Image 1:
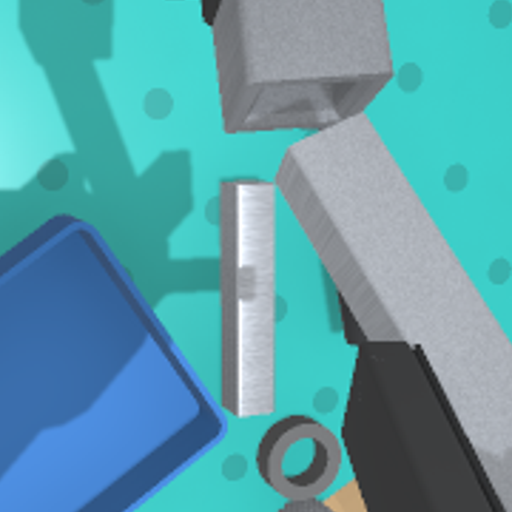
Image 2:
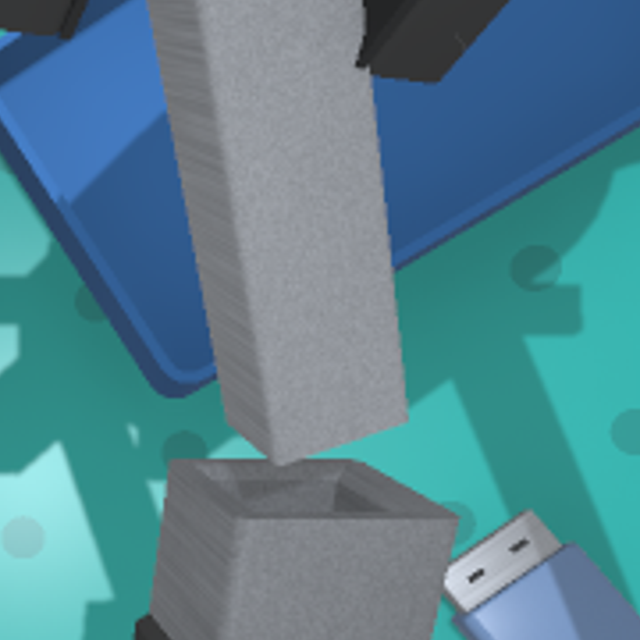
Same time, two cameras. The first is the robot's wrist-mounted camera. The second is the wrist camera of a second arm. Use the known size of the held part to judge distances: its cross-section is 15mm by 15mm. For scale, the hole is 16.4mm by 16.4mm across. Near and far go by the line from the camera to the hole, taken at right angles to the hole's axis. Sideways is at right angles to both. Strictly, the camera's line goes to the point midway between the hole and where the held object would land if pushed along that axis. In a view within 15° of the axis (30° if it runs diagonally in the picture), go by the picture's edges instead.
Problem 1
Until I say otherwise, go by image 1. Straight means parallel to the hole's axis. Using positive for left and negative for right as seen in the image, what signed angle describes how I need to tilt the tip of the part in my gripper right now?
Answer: -22°
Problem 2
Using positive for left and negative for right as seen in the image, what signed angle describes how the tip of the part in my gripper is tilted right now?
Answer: 22°
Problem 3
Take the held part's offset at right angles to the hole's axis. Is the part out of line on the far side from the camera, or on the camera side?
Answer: On the camera side, 1.0 mm.
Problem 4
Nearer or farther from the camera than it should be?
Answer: nearer
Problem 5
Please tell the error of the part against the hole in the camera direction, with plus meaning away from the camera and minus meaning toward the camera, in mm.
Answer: -1.0 mm
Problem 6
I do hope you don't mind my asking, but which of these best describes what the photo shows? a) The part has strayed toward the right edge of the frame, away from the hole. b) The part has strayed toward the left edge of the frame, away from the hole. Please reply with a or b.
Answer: a
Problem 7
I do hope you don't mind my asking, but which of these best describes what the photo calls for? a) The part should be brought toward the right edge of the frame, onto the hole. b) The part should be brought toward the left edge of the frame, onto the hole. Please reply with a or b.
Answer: b
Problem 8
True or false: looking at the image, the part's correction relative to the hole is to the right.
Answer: False
